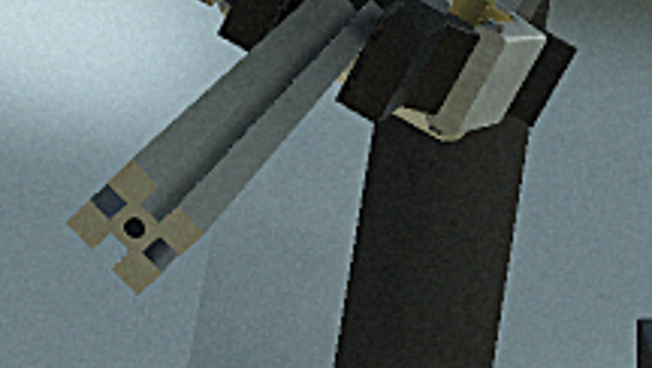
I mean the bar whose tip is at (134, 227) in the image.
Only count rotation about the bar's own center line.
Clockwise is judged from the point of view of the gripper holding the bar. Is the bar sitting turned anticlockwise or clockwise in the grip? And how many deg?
18° anticlockwise

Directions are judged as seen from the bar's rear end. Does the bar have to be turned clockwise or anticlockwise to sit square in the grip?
Clockwise

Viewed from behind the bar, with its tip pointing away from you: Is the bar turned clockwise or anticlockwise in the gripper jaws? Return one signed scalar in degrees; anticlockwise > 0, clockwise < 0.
18

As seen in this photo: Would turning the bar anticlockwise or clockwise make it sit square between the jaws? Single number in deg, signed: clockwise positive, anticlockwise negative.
-18
